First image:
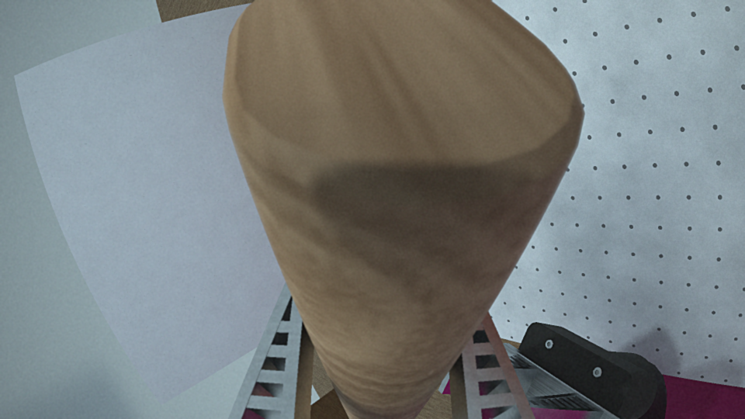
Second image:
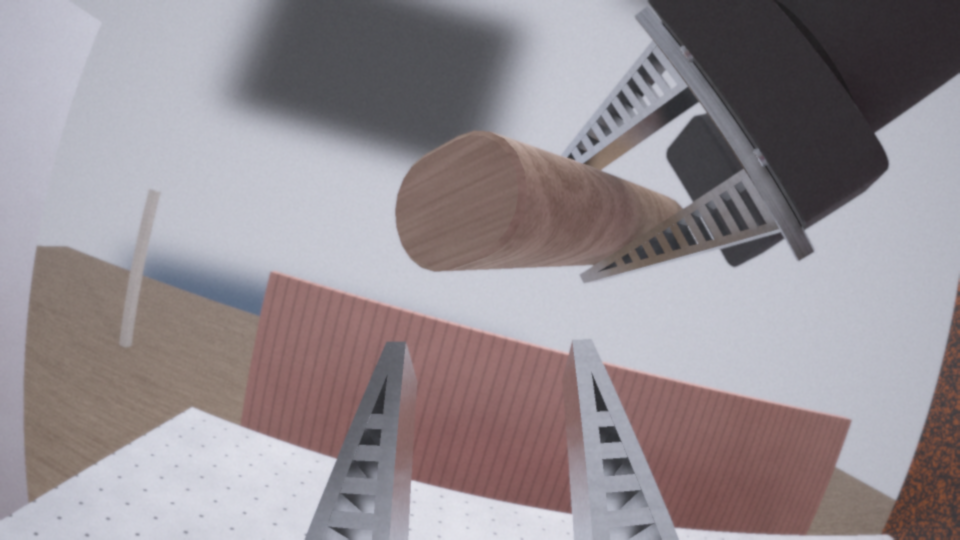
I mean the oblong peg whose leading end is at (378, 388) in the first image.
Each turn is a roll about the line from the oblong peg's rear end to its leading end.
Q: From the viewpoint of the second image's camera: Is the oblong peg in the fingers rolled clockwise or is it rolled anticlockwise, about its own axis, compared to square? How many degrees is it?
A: 15° clockwise
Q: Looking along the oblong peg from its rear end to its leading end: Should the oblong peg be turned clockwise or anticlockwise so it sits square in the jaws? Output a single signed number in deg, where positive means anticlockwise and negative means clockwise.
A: -15
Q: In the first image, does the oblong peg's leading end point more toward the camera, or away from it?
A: away
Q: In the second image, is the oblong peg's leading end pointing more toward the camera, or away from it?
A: toward
